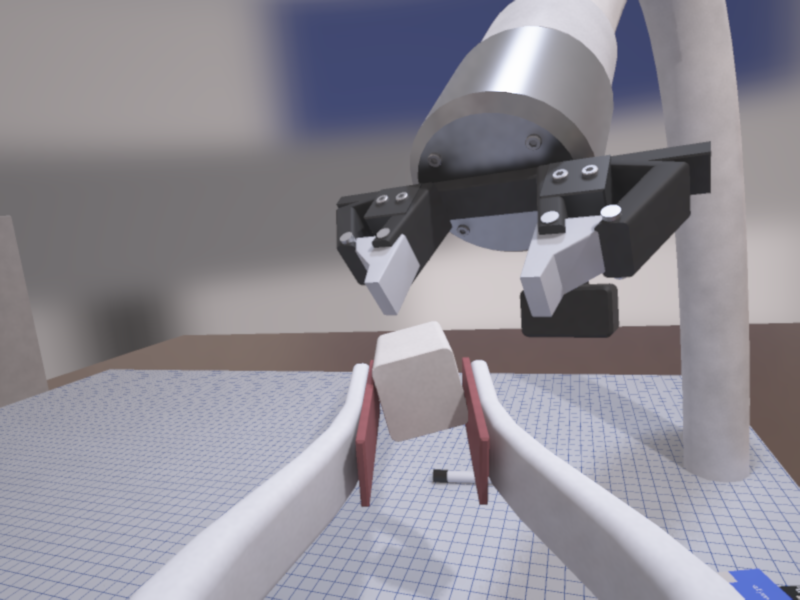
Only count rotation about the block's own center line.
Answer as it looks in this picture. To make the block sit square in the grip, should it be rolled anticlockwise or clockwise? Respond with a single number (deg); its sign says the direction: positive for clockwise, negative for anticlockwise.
13.3
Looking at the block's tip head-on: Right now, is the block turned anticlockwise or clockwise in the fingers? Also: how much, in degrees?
13.3 deg clockwise
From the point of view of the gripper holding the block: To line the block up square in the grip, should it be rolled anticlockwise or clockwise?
clockwise
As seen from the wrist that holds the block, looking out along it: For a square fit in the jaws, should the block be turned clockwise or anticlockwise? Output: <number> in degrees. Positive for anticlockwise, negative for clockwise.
-13.3
